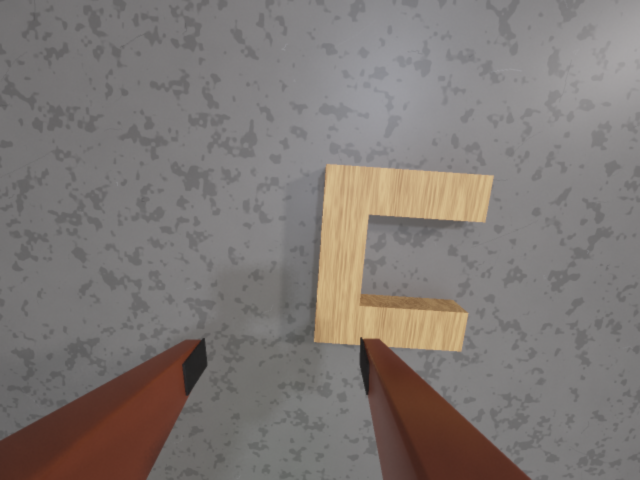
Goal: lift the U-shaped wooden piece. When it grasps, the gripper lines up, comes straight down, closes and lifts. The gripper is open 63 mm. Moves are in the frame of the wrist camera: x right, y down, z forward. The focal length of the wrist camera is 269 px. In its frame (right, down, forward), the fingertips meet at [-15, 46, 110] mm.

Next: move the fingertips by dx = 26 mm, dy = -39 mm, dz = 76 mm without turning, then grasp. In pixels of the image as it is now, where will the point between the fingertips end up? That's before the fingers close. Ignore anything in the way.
[335, 249]

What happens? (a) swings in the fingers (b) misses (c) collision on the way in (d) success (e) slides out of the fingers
d

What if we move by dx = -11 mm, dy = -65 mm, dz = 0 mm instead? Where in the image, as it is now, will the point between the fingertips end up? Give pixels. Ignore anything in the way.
[255, 193]

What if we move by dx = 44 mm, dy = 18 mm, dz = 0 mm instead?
[390, 394]

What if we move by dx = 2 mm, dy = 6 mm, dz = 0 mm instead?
[287, 366]

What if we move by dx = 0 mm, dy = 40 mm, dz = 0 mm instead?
[282, 448]

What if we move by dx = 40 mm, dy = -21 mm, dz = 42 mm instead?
[363, 283]

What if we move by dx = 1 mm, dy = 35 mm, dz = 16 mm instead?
[288, 412]

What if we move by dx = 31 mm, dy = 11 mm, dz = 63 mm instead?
[344, 327]
